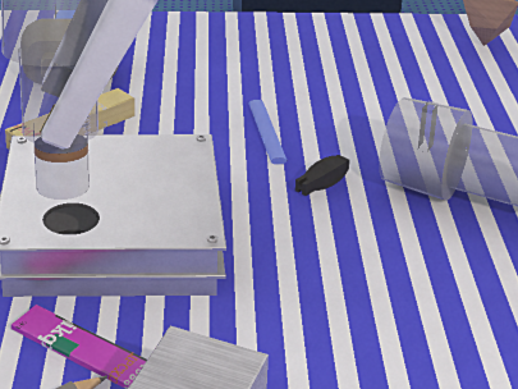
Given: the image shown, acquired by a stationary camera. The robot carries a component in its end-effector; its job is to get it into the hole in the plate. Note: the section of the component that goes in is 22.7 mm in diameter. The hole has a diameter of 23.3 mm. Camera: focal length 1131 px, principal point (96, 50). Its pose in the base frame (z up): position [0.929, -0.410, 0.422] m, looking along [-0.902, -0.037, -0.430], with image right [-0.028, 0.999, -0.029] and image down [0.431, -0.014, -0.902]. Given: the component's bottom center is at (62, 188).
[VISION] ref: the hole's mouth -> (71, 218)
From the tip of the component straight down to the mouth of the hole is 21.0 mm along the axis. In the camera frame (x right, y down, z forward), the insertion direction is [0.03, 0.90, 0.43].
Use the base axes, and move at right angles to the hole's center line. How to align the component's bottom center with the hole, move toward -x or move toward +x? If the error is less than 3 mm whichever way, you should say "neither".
-x

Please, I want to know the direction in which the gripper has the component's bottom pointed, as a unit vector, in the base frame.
[0.12, 0.00, -0.99]

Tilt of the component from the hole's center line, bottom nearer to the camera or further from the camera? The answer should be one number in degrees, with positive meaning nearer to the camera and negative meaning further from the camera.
7

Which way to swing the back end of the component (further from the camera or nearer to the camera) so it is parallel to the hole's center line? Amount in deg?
7° nearer

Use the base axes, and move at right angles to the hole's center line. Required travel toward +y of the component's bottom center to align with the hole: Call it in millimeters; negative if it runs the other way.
2.3

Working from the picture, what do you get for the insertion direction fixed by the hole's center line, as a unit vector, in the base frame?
[0.00, 0.00, -1.00]

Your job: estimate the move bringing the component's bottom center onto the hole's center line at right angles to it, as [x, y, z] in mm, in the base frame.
[-8.5, 2.3, 0.0]

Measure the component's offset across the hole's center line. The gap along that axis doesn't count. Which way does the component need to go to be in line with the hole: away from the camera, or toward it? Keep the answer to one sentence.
It needs to go away from the camera.

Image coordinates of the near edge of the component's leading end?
(63, 199)

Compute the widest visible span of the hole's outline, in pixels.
53

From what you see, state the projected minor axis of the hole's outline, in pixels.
30

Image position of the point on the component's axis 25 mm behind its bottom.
(60, 133)

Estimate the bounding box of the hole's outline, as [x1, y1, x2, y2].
[44, 203, 97, 233]

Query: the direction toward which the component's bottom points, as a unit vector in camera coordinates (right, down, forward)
[0.03, 0.95, 0.32]

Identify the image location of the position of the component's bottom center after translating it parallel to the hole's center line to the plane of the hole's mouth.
(64, 229)
